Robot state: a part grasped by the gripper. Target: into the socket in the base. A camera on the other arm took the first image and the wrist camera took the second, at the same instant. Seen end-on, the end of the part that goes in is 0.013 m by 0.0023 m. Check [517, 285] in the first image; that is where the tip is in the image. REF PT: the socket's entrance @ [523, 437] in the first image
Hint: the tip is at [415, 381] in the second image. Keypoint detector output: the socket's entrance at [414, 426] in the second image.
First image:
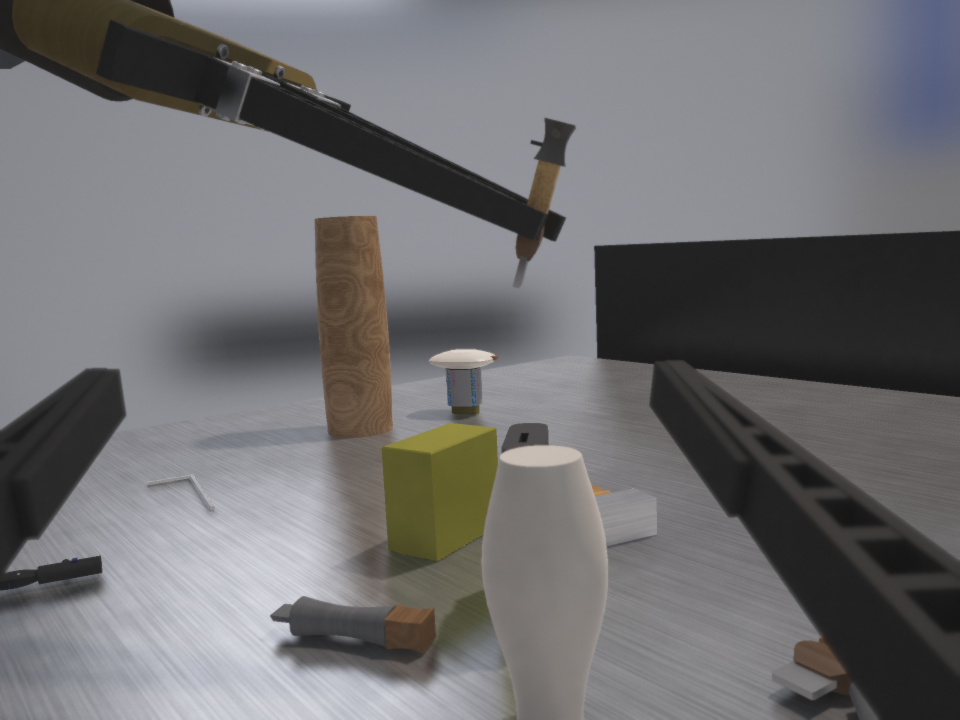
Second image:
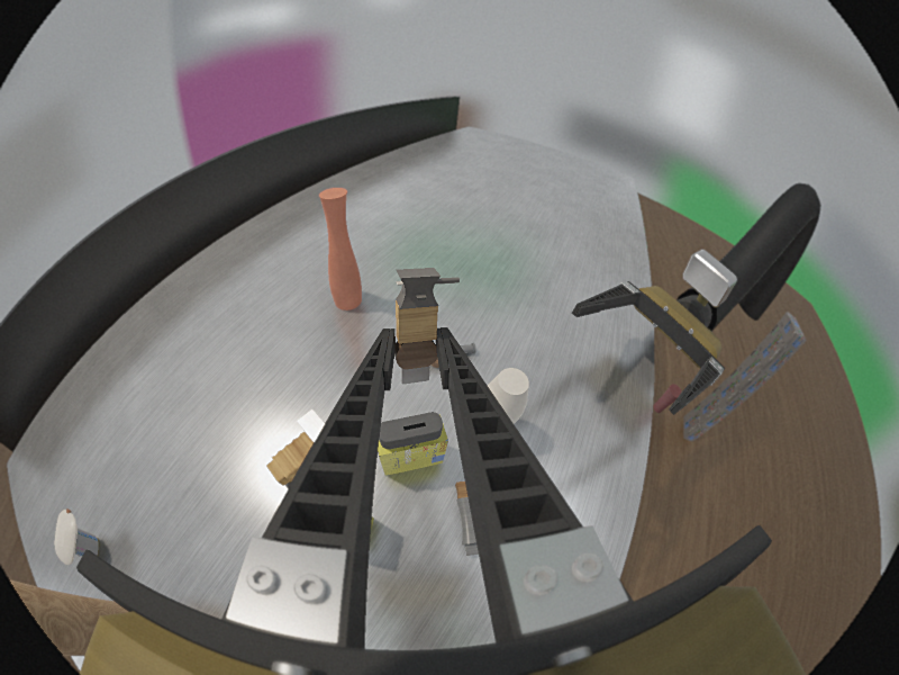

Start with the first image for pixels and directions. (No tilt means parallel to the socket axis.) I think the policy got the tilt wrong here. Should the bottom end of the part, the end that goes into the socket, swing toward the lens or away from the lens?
toward

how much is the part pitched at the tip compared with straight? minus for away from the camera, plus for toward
-5.9°

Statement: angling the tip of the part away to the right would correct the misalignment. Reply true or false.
true
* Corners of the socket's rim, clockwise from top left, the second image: [403, 426], [424, 422], [426, 426], [404, 430]
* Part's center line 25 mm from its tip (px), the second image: [416, 335]
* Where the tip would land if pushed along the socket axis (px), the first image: [523, 437]
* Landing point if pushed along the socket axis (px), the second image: [414, 426]

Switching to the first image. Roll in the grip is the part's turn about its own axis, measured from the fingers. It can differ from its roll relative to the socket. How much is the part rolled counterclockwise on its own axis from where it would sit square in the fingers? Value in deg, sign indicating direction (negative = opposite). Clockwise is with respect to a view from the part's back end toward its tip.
12.9
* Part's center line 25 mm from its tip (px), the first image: [537, 210]
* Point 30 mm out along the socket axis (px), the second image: [414, 403]
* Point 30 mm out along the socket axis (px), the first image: [520, 349]

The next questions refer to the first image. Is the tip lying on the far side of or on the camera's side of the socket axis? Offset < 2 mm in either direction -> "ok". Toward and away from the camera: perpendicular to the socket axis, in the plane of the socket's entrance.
ok

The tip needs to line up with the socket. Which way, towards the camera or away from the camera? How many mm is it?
0.0 mm

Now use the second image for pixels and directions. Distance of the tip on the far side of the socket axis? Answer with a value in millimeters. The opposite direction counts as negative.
0.0
